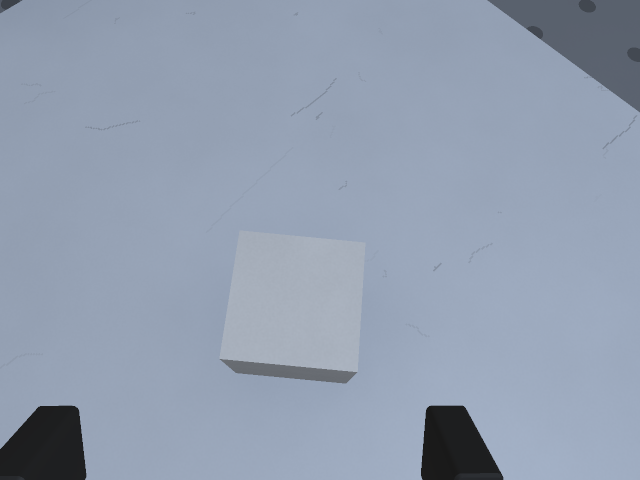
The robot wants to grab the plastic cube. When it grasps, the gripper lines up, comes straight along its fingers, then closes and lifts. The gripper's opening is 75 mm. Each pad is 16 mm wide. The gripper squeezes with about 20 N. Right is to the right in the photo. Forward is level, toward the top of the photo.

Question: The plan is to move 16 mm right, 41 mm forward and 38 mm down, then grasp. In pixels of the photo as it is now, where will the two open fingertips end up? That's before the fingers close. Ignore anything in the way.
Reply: (202, 302) and (434, 304)

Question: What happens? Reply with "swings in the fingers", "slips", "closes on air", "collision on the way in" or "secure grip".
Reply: secure grip
